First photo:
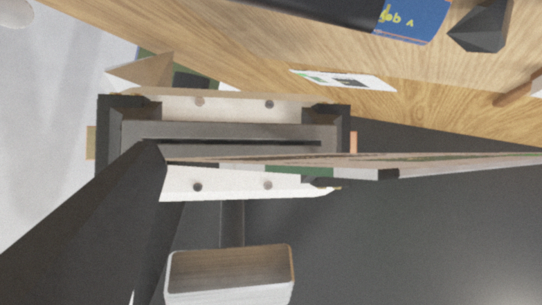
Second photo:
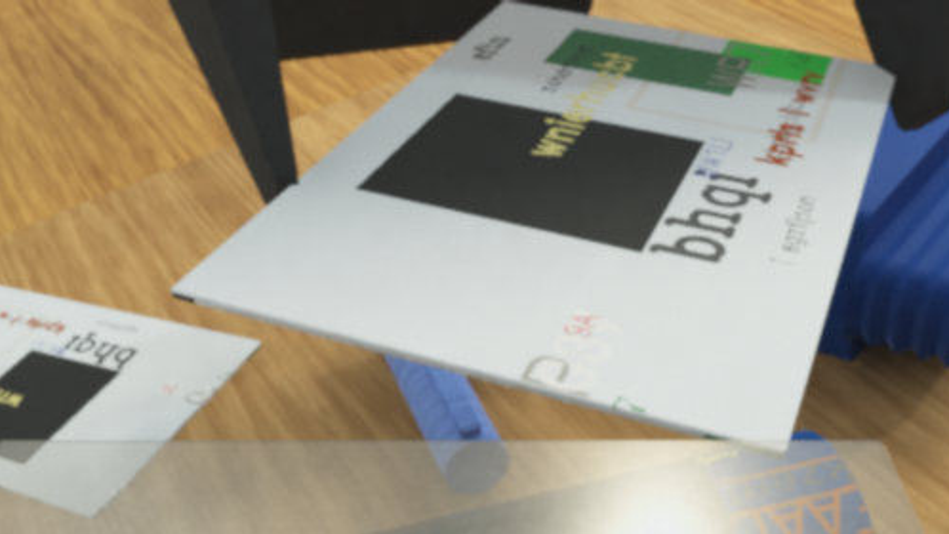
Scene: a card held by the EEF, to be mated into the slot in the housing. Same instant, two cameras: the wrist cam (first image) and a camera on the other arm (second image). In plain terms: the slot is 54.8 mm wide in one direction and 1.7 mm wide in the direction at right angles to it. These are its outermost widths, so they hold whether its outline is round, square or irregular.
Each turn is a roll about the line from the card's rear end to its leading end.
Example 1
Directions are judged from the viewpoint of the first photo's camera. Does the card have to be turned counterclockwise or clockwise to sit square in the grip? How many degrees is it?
0°
